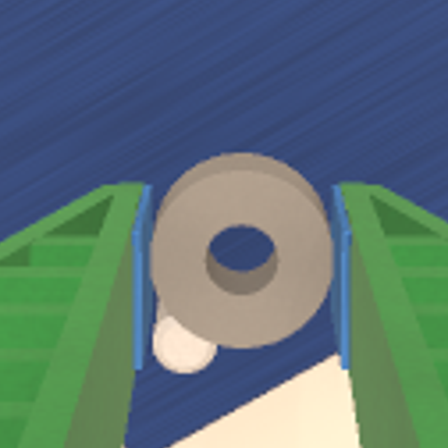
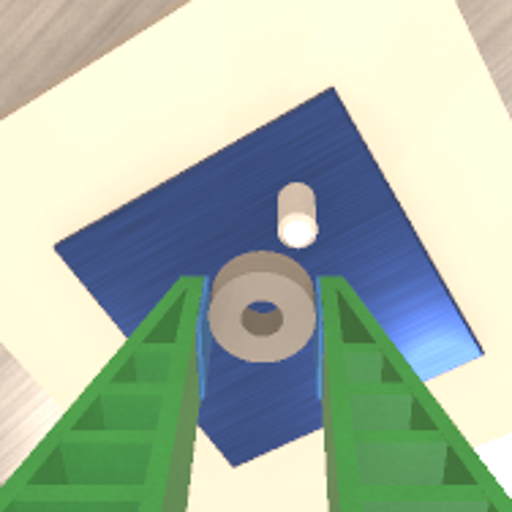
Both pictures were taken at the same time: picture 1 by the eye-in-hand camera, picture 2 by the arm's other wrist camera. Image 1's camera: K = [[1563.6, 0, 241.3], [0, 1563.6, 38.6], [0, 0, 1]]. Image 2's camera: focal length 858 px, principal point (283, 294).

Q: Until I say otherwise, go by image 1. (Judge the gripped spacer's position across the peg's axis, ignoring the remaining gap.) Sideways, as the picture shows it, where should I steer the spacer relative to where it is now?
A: Further left

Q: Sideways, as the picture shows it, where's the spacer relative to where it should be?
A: Too far right

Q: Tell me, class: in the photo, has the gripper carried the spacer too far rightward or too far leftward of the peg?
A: It has carried it too far rightward.

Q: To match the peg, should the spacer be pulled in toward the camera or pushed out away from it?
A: Pushed out

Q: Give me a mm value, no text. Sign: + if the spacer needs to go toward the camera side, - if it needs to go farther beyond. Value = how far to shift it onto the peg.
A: -14

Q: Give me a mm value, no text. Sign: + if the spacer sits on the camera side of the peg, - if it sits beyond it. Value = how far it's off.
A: 14
